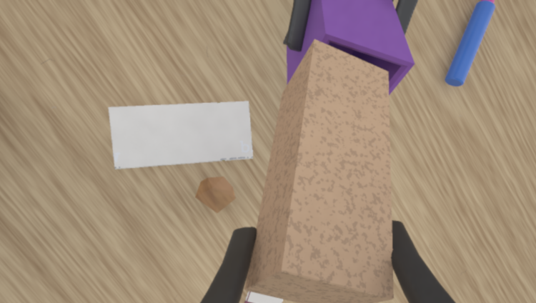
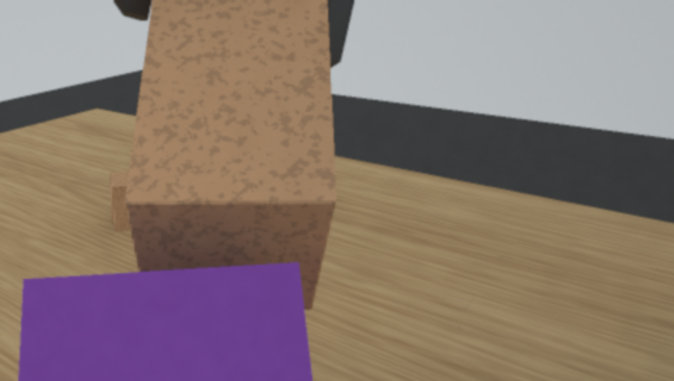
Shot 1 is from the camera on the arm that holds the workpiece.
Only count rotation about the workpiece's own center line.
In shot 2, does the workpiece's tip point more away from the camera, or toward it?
toward

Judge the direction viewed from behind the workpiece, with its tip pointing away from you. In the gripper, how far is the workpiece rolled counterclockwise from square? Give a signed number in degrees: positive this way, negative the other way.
-28.1

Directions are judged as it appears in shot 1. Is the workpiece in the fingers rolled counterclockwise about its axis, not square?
no
